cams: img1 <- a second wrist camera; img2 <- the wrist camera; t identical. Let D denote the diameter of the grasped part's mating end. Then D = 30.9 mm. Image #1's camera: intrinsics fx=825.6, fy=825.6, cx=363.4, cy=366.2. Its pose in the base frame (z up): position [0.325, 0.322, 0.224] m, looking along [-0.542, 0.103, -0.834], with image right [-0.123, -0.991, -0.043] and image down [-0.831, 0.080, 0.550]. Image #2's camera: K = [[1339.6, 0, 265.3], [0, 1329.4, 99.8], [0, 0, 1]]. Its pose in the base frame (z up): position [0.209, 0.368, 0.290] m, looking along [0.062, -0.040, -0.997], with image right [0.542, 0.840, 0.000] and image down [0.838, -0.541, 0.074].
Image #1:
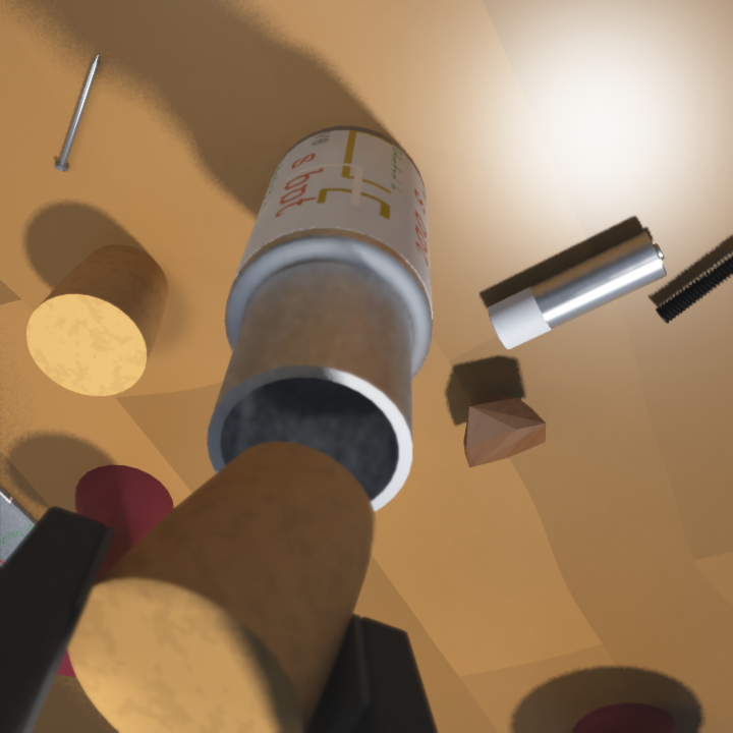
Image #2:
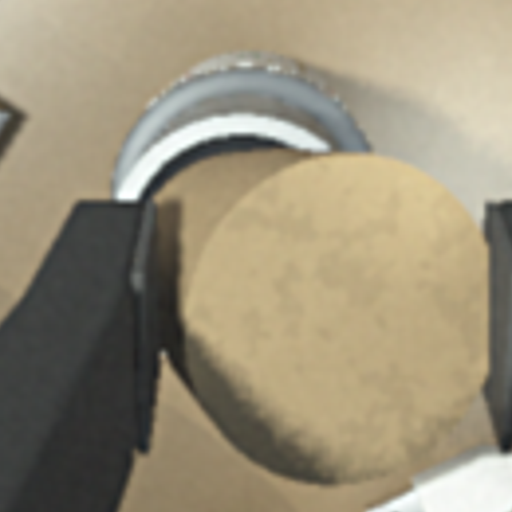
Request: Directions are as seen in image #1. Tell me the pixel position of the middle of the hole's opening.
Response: [309, 451]

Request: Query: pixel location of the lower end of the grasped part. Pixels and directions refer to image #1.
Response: [298, 514]

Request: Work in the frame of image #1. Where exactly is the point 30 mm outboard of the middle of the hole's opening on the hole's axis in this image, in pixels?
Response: [289, 583]

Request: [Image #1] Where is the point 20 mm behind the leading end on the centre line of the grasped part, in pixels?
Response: [241, 596]

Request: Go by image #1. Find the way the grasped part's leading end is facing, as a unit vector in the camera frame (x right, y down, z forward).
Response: [0.33, -0.43, 0.84]

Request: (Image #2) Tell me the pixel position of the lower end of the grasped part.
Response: [239, 260]

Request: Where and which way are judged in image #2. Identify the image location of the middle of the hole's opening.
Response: [241, 248]

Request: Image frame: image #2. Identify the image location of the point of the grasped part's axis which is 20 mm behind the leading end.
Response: [292, 289]

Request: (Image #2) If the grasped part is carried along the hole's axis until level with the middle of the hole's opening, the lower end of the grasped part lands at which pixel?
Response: [241, 239]

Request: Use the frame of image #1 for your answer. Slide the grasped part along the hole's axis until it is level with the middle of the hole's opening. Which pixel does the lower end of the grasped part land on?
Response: [307, 455]

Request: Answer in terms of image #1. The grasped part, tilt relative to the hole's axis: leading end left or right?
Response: Right

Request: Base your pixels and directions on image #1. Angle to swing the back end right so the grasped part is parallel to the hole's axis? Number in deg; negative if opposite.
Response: 18

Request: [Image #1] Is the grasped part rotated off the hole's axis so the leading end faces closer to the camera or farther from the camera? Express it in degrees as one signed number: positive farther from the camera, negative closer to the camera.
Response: 4

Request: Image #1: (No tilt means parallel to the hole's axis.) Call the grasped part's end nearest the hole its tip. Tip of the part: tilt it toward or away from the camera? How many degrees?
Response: Toward, 4°

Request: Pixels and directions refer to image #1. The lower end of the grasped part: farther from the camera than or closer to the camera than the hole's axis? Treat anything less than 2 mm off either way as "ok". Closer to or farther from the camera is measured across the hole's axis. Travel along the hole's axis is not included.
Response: ok

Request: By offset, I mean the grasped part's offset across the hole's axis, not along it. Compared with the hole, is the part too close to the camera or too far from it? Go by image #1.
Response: Too far
